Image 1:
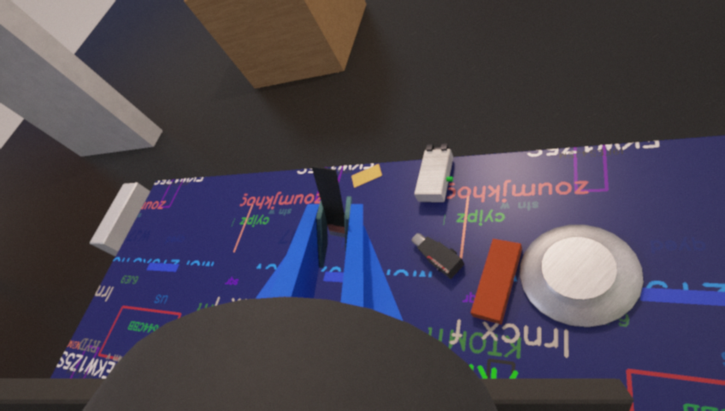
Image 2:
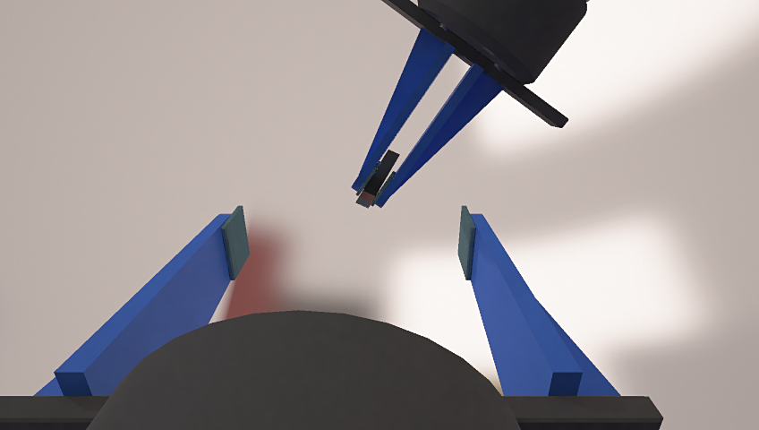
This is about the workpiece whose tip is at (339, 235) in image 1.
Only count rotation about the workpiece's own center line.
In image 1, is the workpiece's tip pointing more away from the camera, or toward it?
away

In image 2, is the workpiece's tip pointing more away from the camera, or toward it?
toward

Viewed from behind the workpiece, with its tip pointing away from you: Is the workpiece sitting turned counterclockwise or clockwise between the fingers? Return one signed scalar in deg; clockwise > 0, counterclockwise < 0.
12
